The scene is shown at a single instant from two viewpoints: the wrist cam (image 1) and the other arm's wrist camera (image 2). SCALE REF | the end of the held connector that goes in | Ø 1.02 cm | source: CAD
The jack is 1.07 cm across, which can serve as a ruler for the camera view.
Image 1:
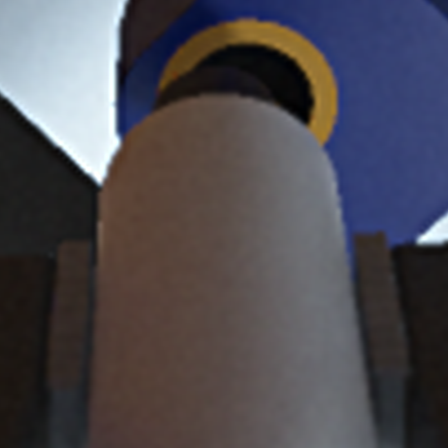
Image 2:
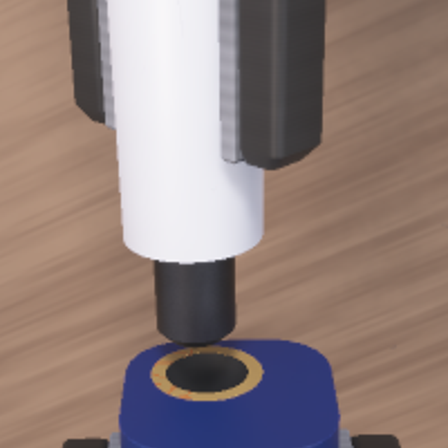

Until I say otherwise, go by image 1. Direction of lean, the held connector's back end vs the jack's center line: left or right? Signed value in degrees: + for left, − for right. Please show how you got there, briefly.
Tip at (214, 116)
30 mm back along its center line: (224, 316)
If it were straight, that would be at (222, 313)
The difference has a component of 1.7 px right
At about 15.26 px/mm, that's 1.7 / 15.26 = 0.1 mm
Its back end leans asin(0.1 / 30) = 0° that way
Answer: 0
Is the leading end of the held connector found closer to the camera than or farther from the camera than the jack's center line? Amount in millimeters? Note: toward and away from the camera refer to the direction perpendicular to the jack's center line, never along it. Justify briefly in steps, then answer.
Image 1: tip at (214, 116), jack at (246, 103)
Image 2: tip at (196, 334), jack at (206, 372)
Let g be the gap along the axis, d the offset away from image 1's camera, and s the offset to the right in image 1
s ≈ -2.6 mm
In image 1 it looks 0.9 mm out along the axis: 0.42 g + 0.91 d + 0.02 s = 0.9
In image 2 it looks 4.9 mm out along the axis: 0.87 g - 0.35 d - 0.34 s = 4.9
Solving: g = 4.2 mm, d = -0.9 mm
Answer: 0.9 mm closer
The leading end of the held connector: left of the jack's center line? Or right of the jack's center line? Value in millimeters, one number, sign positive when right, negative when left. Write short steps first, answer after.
Tip at (214, 116), jack at (246, 103)
Gap along the axis ≈ 4.2 mm
Pushed straight in, it lands at (213, 94)
Its miss has a component of 32.8 px left
Scale that way ≈ 12.62 px/mm
Offset = 32.8 / 12.62 = 2.6 mm
Answer: -2.6
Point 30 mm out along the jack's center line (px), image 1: (260, 292)
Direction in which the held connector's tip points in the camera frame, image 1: [0.02, -0.44, 0.90]
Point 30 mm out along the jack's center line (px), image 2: (200, 146)
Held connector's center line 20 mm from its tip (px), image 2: (191, 187)
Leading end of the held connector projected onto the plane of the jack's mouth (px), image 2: (197, 363)
